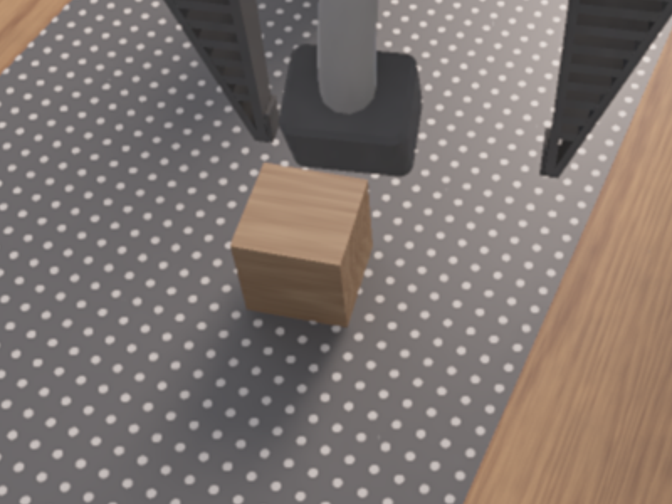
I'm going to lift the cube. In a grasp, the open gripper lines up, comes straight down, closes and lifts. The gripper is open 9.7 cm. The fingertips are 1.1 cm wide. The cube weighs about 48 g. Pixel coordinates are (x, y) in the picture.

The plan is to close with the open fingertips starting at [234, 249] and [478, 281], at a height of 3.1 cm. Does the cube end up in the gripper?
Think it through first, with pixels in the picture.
Way in: clear.
The fingers overlap it by 1.3 cm from their tips.
Width at the pads: 4.4 cm
Once gripped, the pads press on it about 5° from head-on.
Weight: about 48 g
Center of mass: [306, 245], 1.3 cm horizontally from the middle of where it's gripped
The pads can hold that.
Answer: Yes
